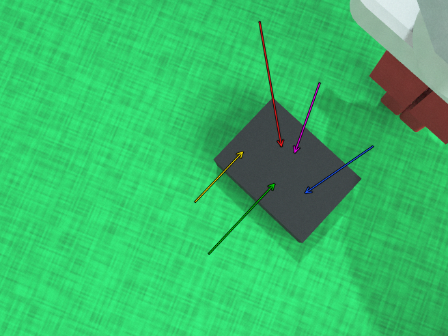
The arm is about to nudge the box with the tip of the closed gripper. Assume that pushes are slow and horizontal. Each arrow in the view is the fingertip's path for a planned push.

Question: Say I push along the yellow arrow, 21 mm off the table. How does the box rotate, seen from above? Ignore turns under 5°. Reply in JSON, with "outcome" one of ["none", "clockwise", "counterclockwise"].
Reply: {"outcome": "clockwise"}
